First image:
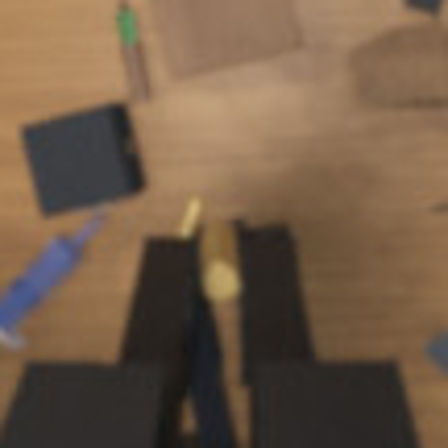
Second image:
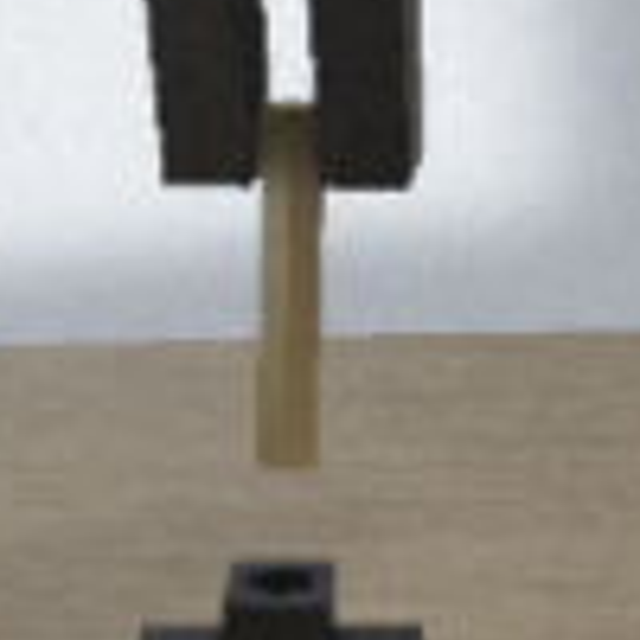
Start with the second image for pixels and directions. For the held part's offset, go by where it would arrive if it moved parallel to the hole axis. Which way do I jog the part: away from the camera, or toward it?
toward

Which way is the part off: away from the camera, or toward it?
away

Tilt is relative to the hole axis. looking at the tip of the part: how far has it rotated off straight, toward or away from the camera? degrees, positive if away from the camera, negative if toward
+3°
